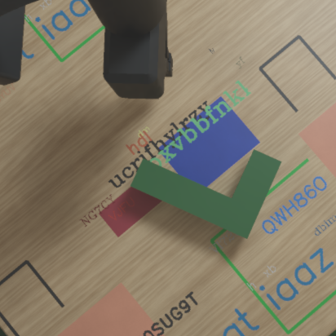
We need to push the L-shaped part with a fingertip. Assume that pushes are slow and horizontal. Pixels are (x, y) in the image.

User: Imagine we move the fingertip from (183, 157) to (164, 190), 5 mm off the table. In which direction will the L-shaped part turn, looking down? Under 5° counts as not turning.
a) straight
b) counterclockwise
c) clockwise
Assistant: b

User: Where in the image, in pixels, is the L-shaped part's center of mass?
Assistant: (213, 193)

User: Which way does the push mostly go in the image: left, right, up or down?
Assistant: down
